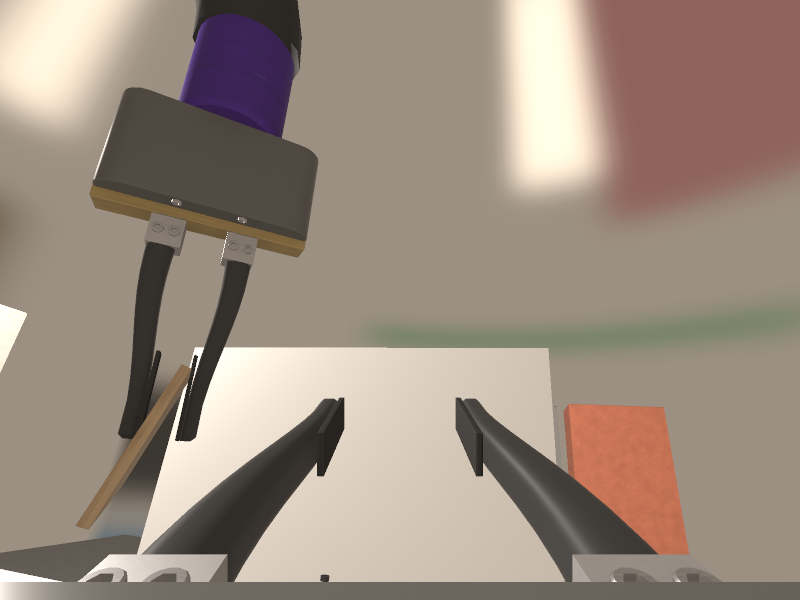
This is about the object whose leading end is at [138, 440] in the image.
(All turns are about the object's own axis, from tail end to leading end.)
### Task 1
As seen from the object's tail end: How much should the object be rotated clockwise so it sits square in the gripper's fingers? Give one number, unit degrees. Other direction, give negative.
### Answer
19
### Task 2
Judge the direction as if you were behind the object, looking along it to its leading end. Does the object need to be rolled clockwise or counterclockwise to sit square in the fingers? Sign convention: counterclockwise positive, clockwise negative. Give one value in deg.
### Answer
-19
